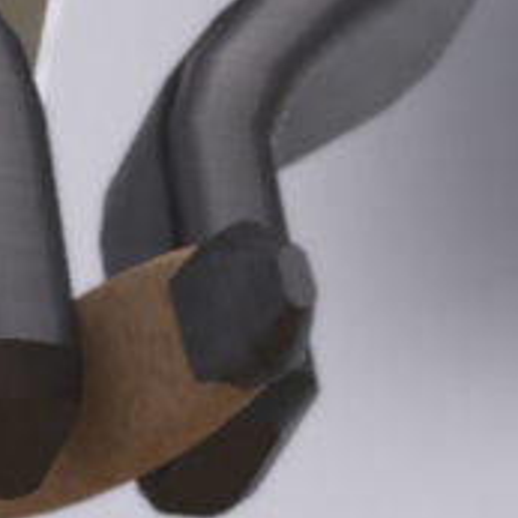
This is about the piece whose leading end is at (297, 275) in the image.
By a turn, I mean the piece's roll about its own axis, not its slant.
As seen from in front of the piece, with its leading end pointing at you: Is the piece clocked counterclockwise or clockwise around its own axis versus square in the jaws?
Counterclockwise

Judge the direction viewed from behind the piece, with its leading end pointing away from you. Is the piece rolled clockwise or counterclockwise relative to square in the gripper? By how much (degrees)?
18° clockwise

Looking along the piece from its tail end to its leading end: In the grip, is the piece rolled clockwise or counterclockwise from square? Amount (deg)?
18° clockwise
